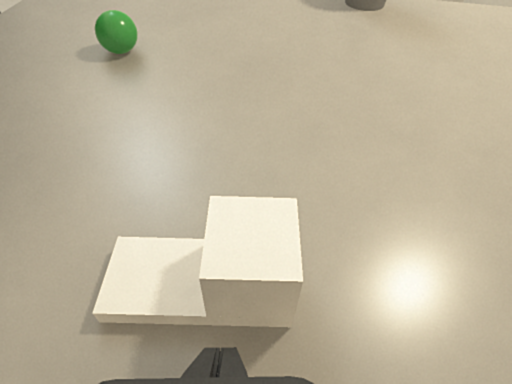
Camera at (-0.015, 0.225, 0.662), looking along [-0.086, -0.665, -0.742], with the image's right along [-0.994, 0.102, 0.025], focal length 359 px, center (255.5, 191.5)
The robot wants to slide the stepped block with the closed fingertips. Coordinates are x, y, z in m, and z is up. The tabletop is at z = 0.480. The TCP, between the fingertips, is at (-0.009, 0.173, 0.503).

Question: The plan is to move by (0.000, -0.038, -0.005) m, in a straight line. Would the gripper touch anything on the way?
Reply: Yes.

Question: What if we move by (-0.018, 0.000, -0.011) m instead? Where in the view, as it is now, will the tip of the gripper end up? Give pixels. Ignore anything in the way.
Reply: (260, 358)

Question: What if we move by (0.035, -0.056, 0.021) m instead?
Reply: (139, 223)

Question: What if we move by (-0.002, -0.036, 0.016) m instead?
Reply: (220, 258)

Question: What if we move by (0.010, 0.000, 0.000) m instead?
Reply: (195, 356)

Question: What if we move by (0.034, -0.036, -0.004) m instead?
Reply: (148, 287)

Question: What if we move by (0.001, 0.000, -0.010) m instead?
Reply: (218, 362)

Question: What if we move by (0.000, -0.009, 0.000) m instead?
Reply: (219, 333)
